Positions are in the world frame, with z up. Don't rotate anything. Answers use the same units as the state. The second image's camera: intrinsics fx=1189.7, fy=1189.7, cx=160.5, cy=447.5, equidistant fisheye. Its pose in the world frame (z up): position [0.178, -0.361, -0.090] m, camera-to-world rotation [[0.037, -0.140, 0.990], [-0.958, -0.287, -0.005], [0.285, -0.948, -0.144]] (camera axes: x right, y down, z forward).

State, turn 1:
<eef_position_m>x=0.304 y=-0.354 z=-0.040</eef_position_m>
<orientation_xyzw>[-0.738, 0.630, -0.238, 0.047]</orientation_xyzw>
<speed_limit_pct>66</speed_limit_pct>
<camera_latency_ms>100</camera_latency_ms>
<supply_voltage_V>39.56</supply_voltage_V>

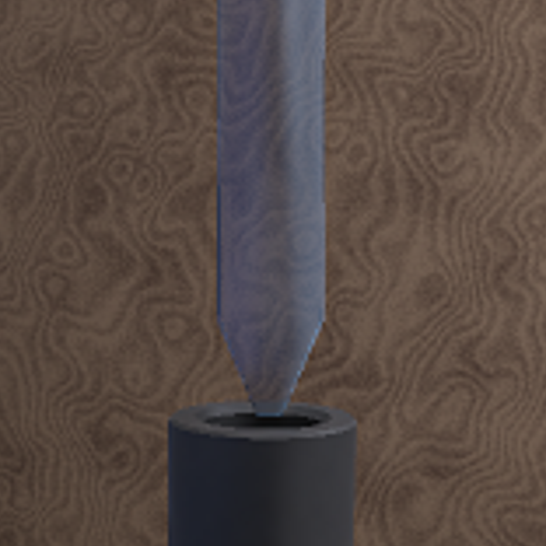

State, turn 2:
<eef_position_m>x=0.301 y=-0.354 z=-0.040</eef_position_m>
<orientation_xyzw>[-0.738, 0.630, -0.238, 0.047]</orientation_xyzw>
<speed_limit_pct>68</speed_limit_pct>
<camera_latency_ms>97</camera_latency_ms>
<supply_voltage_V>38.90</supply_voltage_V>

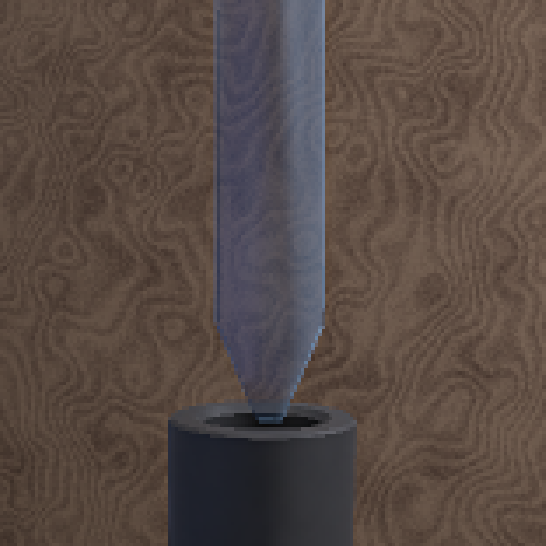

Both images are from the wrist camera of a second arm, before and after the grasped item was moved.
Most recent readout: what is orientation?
[-0.738, 0.630, -0.238, 0.047]
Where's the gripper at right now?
x=0.301 y=-0.354 z=-0.040
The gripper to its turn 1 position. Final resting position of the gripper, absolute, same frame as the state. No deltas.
x=0.304 y=-0.354 z=-0.040
